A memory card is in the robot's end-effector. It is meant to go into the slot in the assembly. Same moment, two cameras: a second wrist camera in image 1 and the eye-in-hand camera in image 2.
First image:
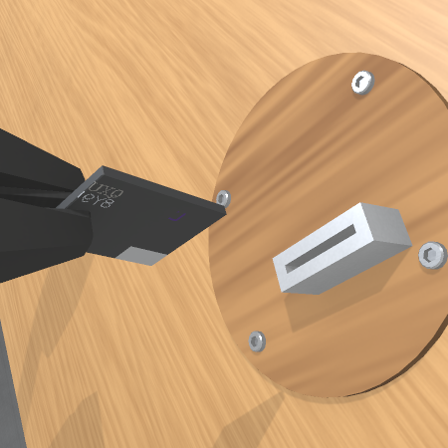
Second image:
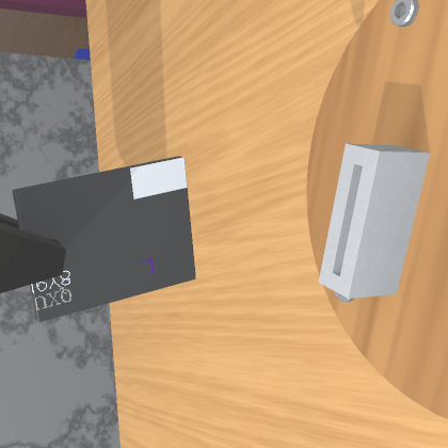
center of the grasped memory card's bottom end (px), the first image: (186, 237)
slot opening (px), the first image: (318, 250)
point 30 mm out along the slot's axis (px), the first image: (222, 238)
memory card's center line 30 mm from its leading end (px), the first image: (72, 207)
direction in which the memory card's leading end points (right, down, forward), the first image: [0.75, 0.21, 0.63]
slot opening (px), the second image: (347, 221)
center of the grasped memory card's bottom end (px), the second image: (188, 218)
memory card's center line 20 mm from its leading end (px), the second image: (90, 242)
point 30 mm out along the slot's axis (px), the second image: (227, 224)
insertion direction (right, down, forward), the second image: [0.92, -0.04, 0.39]
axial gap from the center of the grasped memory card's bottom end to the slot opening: 38.8 mm
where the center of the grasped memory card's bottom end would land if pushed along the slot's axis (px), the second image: (347, 215)
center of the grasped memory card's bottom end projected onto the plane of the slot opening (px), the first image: (314, 252)
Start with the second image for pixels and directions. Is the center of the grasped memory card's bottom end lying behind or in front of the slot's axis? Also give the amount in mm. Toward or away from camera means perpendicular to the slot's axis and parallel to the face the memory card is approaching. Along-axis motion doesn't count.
in front, 0.3 mm
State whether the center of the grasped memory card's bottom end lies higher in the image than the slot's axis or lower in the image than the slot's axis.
higher
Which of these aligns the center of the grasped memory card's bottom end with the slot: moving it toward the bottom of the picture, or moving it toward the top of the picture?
down
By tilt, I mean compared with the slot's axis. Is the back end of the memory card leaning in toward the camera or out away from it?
away
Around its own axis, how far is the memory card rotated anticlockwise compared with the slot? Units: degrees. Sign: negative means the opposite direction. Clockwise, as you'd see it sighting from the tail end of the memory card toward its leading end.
4
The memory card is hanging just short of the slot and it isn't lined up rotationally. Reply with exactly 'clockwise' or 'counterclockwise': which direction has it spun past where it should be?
counterclockwise
